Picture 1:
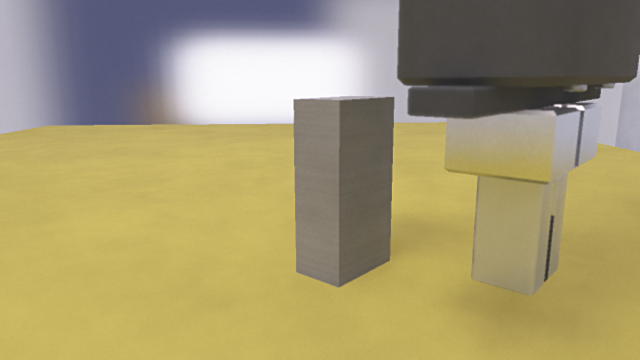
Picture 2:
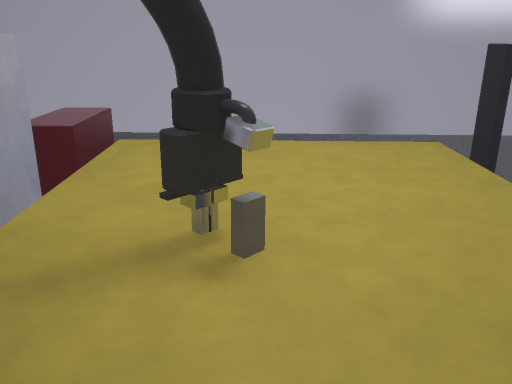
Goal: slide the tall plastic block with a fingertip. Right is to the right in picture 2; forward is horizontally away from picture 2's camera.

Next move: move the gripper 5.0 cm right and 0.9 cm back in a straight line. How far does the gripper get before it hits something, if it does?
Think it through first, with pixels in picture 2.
Path of the gripper's tip: (205, 229) to (248, 233)
Height above the table: 1.1 cm to 1.1 cm
After 4.4 cm, a finger hits the tall plastic block at (234, 198).
Answer: About 4.4 cm
